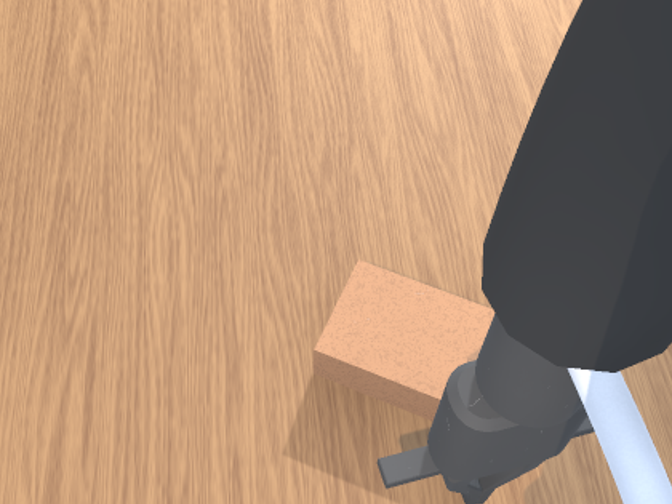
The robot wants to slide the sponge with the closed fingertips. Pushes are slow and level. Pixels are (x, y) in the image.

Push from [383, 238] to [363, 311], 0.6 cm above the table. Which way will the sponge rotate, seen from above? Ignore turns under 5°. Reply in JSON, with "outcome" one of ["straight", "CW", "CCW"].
{"outcome": "CCW"}
